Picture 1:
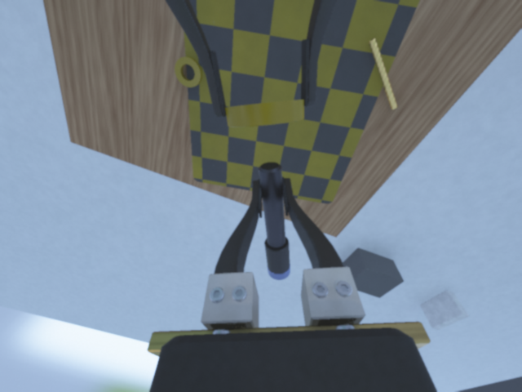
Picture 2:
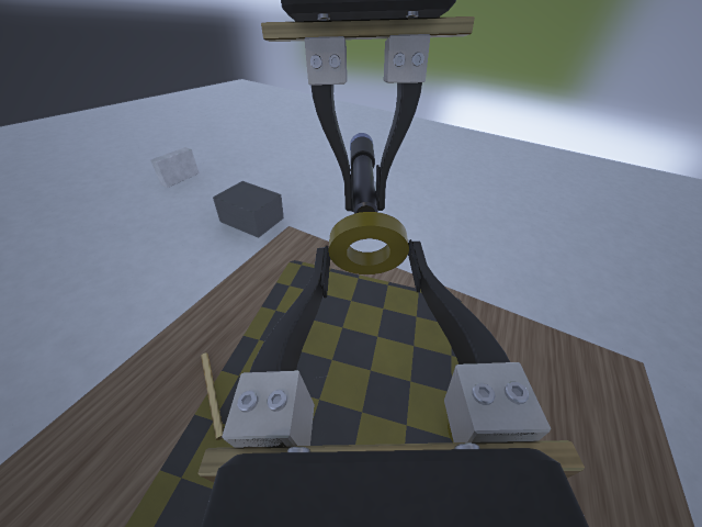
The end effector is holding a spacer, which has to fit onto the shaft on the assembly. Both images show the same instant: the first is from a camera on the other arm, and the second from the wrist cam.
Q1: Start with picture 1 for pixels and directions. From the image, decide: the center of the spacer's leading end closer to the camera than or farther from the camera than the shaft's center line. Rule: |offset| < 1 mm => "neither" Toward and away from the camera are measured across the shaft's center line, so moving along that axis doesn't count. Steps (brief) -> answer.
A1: Picture 1: leading end at [265, 122], shaft at [269, 165]
Picture 2: leading end at [368, 239], shaft at [365, 213]
Let g be the gap along the axis, d the offset away from picture 1's camera, and s the offset to the right in picture 1
s ≈ -0.1 mm
In picture 1 it looks 21.8 mm out along the axis: 0.91 g + 0.4 d = 21.8
In picture 2 it looks 12.6 mm out along the axis: 0.58 g + 0.81 d - 0.05 s = 12.6
Solving: g = 25.0 mm, d = -2.3 mm
Final answer: closer

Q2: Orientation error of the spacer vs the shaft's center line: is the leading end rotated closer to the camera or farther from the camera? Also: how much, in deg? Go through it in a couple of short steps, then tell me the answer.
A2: If it were straight, the spacer would be seen about 77° from end-on
It's seen about 86° from end-on
Its rear end leans 86 - 77 = 9° farther from the camera, so its leading end points closer to the camera
Final answer: 9° closer
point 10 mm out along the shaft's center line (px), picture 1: [268, 149]
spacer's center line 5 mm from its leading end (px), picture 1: [264, 111]
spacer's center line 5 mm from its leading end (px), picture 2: [368, 247]
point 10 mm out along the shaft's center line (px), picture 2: [366, 224]
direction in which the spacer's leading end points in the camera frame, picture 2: [0.01, -0.82, 0.58]
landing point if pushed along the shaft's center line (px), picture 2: [366, 210]
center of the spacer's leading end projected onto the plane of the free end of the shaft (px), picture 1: [269, 167]
